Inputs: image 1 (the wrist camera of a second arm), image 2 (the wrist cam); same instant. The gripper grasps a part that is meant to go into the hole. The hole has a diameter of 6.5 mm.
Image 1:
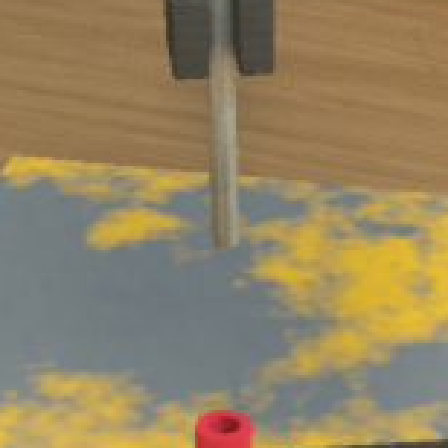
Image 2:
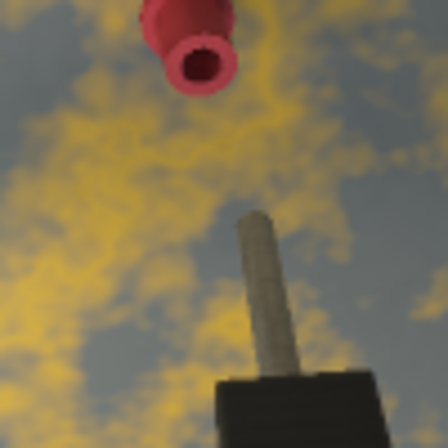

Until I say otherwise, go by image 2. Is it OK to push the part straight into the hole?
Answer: No. Swing the part's tail end 4.5° right and 3.5° away from the camera, pivoting on its leading end. Then push it straight in.
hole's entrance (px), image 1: [223, 425]
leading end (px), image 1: [225, 241]
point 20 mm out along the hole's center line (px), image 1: [224, 337]
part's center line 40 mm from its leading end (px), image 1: [219, 46]
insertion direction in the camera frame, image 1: [-0.03, 0.87, 0.49]
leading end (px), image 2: [254, 226]
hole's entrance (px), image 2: [201, 66]
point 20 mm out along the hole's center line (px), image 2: [224, 139]
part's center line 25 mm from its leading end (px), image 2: [276, 354]
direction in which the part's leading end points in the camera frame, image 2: [-0.08, -0.43, 0.90]
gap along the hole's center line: 40 mm
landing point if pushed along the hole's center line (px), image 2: [204, 65]
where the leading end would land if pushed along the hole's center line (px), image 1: [223, 423]
